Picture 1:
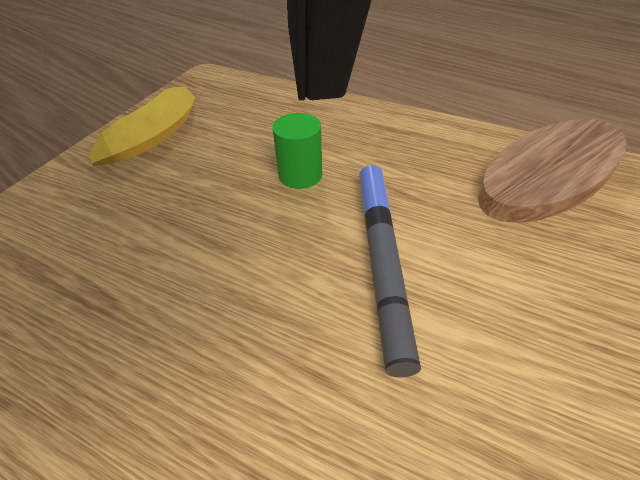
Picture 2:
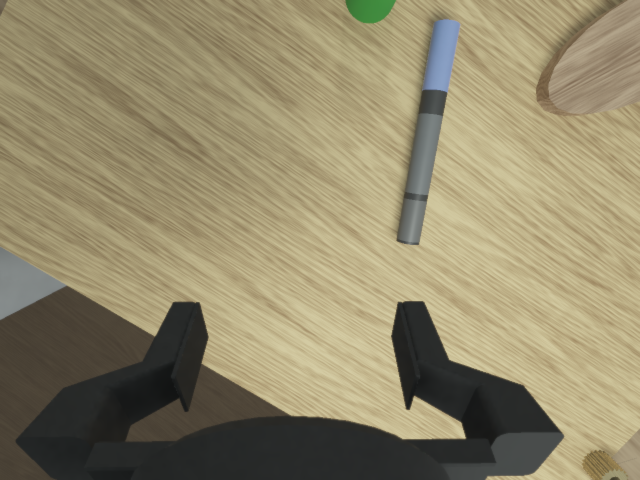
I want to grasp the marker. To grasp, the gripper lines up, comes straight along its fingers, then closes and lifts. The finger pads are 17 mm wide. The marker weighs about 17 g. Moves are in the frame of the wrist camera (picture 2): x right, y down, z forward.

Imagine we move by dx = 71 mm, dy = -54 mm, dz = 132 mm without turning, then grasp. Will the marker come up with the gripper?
Yes

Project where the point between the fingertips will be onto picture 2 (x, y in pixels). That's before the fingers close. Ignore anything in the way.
[413, 200]
